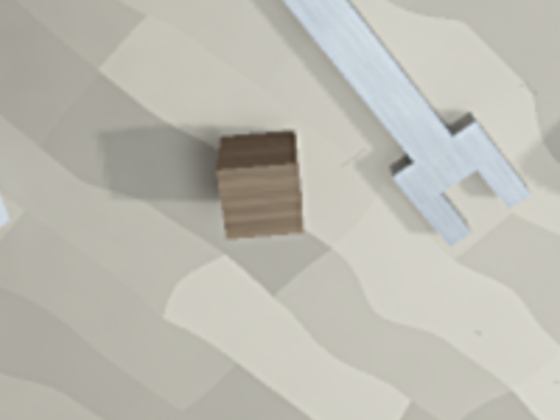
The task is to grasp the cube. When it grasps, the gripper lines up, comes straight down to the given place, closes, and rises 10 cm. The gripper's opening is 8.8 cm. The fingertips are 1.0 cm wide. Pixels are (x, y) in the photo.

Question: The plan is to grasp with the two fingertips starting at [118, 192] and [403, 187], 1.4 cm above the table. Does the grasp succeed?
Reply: Yes.
